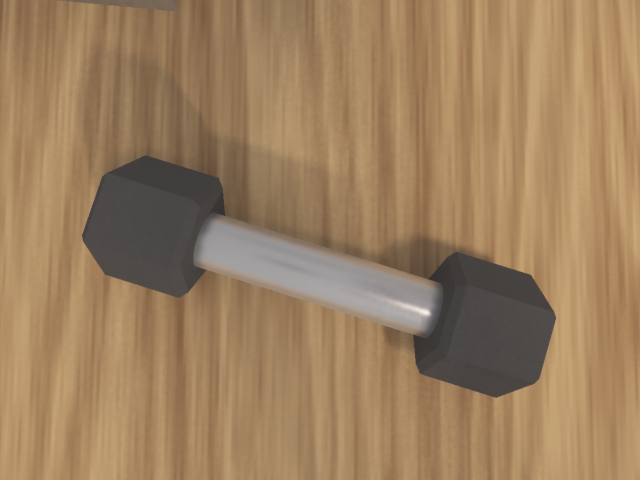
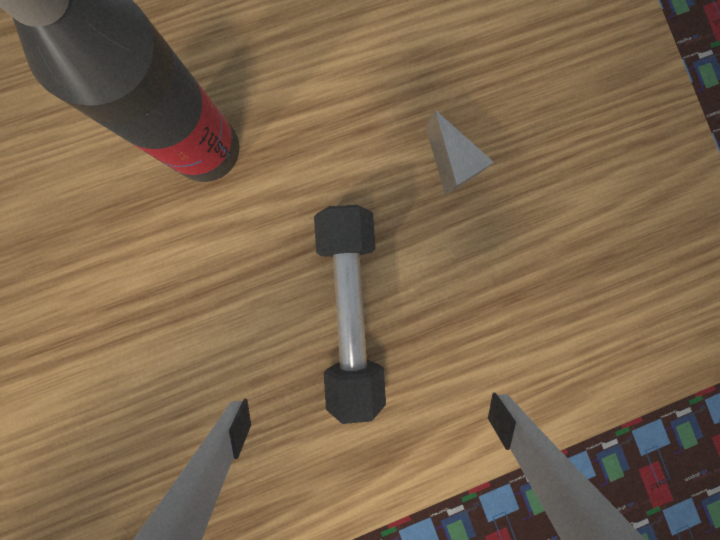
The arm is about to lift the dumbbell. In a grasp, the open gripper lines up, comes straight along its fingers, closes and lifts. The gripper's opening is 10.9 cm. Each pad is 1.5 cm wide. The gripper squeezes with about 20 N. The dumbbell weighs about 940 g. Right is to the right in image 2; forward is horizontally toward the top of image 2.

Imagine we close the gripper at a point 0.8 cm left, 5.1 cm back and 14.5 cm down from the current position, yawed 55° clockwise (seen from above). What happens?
A finger hits the table on the way in.
